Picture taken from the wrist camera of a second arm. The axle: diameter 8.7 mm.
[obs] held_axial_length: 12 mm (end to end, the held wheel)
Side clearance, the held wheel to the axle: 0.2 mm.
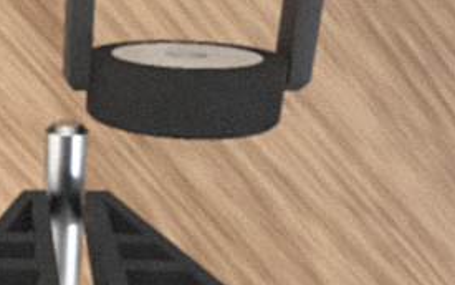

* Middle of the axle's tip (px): (67, 123)
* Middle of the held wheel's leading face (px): (179, 115)
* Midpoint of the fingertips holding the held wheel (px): (183, 87)
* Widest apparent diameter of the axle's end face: 30 px
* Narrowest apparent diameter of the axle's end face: 8 px
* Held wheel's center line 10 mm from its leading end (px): (184, 65)
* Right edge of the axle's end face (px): (82, 123)
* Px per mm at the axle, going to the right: 5.2
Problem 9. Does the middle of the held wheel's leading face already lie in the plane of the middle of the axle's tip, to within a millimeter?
Yes
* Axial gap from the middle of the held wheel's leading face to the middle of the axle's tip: 0 mm
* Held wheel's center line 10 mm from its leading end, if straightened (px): (184, 65)
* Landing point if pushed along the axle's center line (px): (179, 116)
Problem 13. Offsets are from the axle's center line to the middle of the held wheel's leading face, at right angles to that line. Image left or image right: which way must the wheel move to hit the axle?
Image left
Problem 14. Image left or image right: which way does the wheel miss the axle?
Image right
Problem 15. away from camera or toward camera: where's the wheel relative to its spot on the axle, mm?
away from camera, 10 mm
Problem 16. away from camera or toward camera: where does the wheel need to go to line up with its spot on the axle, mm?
toward camera, 10 mm
